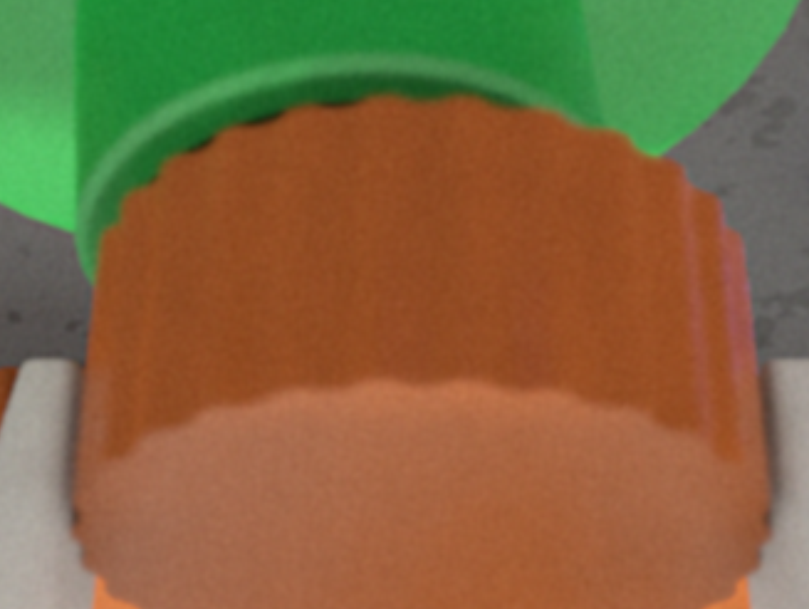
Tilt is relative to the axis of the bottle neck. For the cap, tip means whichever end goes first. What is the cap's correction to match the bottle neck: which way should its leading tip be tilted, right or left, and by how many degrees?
Left, 5.7 degrees
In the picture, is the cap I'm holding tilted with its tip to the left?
No
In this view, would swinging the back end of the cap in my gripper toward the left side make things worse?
Yes
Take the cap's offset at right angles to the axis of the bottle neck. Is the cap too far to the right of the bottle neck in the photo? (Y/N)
Y
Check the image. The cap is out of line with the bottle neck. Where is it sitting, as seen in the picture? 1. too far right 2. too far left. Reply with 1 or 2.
1
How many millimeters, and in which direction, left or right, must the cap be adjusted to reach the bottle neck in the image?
4.1 mm, left
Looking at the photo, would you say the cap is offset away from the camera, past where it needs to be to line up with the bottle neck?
Yes
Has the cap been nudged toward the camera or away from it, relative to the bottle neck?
Away from it
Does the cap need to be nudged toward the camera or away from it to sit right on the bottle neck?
Toward it
